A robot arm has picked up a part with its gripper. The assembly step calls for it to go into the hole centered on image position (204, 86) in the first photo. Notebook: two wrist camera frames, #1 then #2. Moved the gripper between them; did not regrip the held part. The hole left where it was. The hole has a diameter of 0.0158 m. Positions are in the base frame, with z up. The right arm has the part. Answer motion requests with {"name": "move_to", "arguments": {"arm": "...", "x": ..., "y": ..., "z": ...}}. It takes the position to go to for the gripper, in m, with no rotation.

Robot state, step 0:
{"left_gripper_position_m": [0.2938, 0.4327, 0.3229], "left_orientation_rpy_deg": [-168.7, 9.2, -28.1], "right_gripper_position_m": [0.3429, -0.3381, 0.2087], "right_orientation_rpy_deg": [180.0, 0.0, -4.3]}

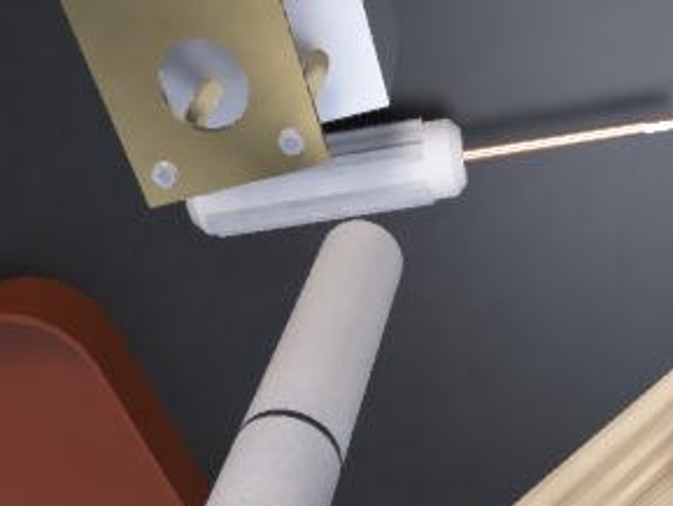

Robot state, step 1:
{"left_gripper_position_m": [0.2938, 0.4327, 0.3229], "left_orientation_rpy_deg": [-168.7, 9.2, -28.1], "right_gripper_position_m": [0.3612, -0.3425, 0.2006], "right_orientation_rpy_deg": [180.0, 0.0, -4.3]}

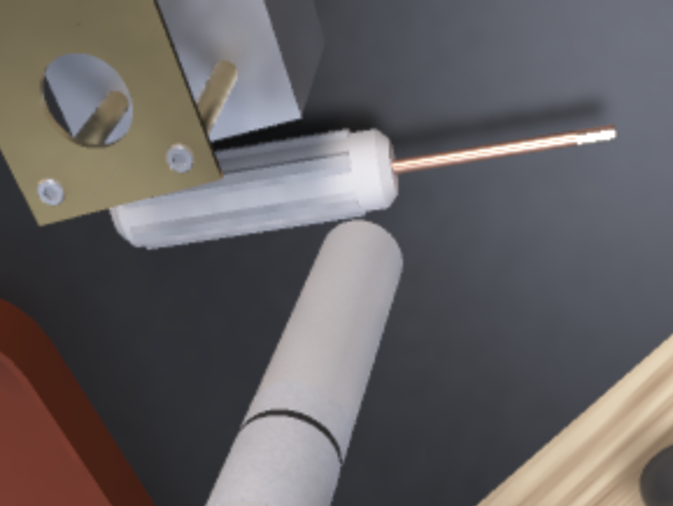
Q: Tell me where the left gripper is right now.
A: [0.2938, 0.4327, 0.3229]
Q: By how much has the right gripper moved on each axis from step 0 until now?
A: [0.0183, -0.0044, -0.0081]
